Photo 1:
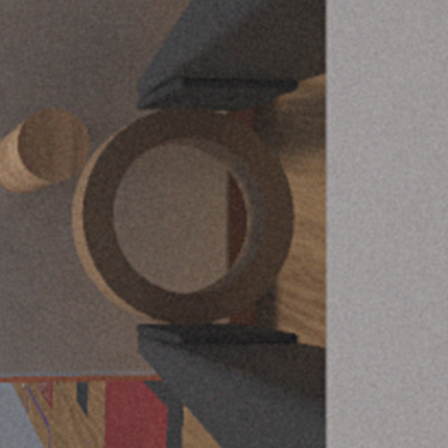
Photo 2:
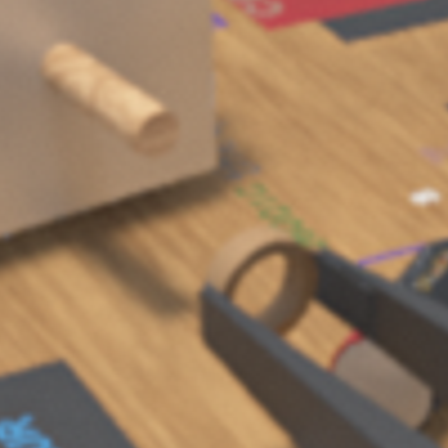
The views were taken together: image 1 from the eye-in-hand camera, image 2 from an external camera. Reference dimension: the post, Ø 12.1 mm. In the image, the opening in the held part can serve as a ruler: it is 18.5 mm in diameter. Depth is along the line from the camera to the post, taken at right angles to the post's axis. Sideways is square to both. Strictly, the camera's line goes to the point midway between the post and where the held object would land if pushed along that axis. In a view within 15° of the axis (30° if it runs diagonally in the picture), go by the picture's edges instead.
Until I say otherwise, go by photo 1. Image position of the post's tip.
[53, 144]

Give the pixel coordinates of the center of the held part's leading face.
[175, 219]

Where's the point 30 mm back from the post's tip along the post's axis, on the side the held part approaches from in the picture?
[81, 128]

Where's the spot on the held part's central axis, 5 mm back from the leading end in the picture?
[185, 216]

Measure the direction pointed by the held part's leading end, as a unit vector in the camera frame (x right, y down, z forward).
[-0.20, 0.03, 0.98]

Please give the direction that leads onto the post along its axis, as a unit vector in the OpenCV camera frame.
[-0.18, 0.00, 0.98]

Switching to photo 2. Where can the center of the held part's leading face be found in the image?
[249, 280]

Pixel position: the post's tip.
[158, 134]

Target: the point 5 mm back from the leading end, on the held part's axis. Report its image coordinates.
[262, 290]

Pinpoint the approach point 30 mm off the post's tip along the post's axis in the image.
[226, 182]

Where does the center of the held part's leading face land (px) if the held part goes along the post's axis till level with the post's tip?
[109, 176]

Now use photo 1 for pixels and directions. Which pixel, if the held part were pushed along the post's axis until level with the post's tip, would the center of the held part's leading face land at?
[95, 228]

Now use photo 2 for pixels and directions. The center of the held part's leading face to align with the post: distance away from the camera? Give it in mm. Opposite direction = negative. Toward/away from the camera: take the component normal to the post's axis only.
4.6

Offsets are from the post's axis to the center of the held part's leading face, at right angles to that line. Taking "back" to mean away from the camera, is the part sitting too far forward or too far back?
too far forward
